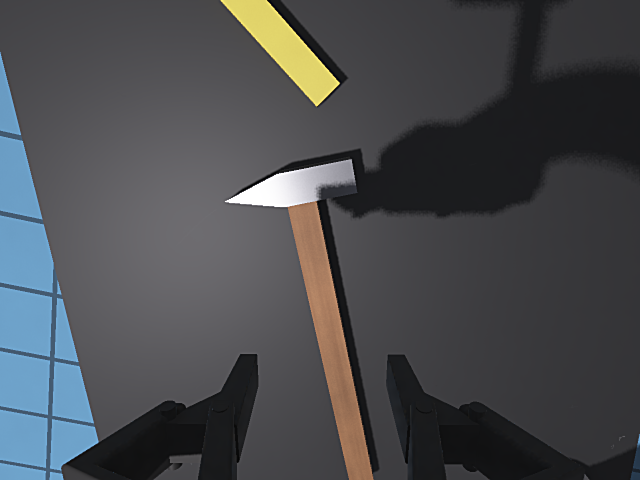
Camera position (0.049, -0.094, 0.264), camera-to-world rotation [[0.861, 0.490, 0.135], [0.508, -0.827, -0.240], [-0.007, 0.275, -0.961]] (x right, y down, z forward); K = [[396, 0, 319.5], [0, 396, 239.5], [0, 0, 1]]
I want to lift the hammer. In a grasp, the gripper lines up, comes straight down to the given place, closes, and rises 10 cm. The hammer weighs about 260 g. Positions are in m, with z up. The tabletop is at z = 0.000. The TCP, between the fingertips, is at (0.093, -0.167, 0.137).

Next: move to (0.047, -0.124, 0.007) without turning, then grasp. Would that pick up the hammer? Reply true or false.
false

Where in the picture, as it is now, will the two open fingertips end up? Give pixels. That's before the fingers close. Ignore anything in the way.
(258, 167) and (331, 167)

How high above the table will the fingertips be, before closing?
0.007 m

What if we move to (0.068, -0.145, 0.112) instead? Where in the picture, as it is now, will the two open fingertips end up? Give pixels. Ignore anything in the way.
(240, 265) and (356, 265)

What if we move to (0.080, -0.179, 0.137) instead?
(213, 378) and (341, 378)

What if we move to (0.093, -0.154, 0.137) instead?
(275, 342) and (406, 343)
